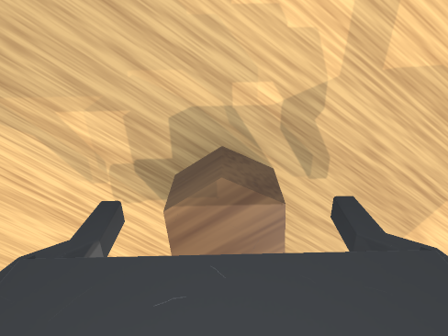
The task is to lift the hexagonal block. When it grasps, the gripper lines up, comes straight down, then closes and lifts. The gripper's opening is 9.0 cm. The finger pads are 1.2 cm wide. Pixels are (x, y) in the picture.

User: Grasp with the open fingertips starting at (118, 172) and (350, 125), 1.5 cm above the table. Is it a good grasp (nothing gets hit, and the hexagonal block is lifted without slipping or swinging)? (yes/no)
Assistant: no
